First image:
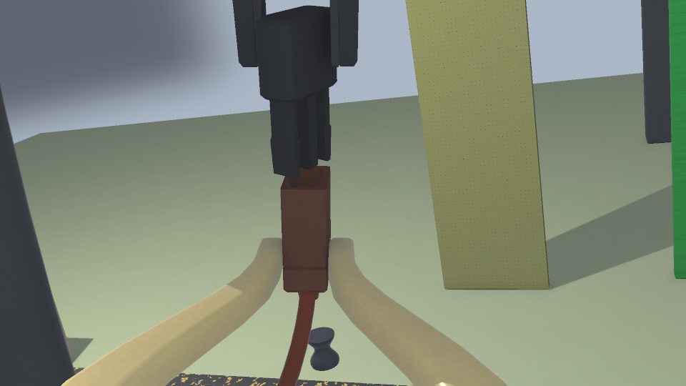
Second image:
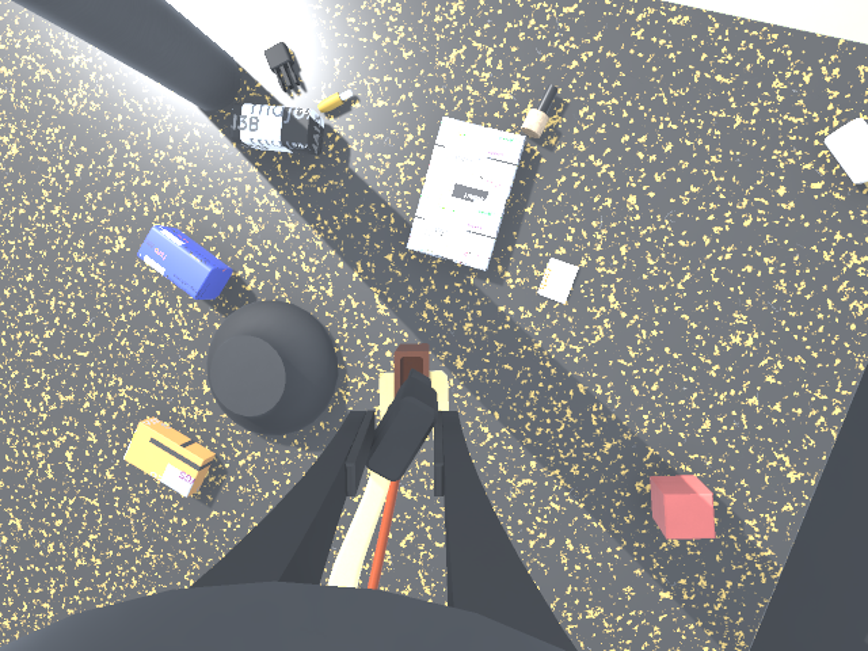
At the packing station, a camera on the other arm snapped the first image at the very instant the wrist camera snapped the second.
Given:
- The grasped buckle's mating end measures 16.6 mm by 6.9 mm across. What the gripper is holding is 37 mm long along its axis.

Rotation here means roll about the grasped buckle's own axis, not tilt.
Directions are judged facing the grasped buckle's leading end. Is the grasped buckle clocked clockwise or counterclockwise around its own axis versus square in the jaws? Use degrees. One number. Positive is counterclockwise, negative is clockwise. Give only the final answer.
31
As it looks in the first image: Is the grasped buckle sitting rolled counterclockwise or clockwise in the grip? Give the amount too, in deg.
Clockwise, 31°
